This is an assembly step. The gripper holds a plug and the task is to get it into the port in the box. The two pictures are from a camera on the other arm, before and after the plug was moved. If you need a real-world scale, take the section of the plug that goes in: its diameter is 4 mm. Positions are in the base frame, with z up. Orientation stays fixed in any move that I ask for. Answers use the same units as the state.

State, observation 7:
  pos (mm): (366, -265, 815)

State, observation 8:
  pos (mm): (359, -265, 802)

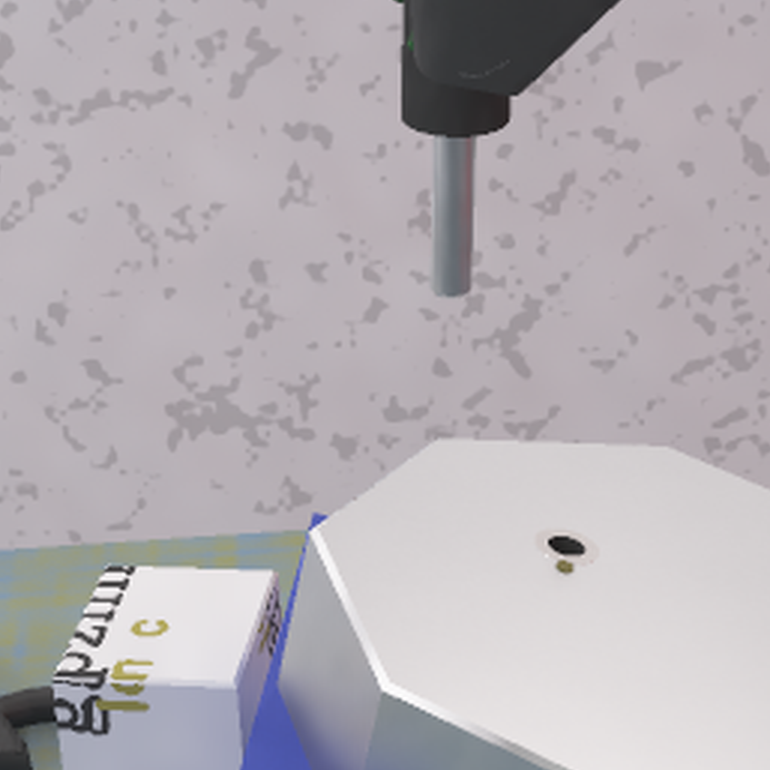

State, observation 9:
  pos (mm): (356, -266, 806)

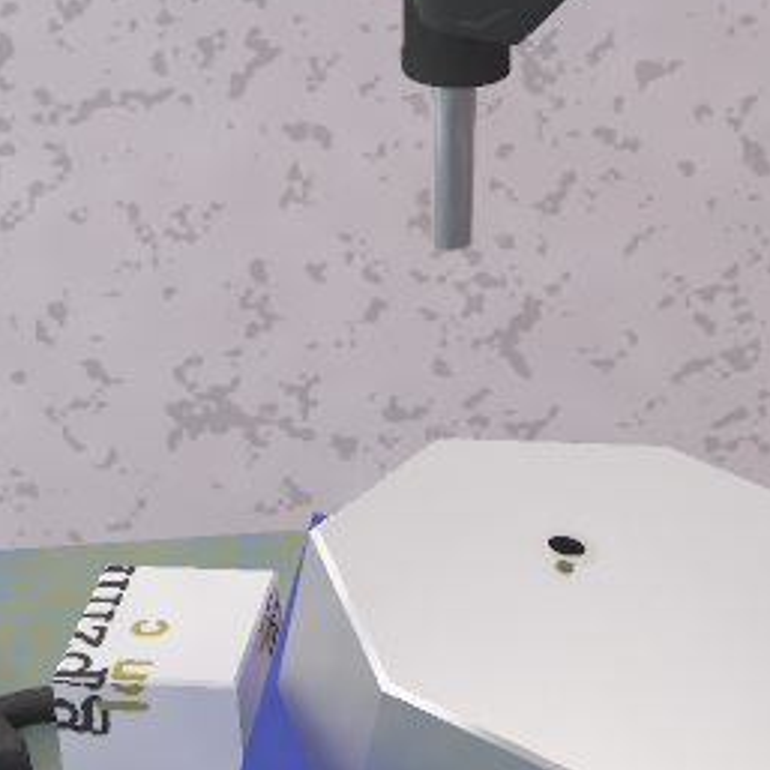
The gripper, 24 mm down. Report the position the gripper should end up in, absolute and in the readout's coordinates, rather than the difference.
(356, -266, 782)
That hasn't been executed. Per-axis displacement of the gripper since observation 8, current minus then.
(-3, -1, 4)
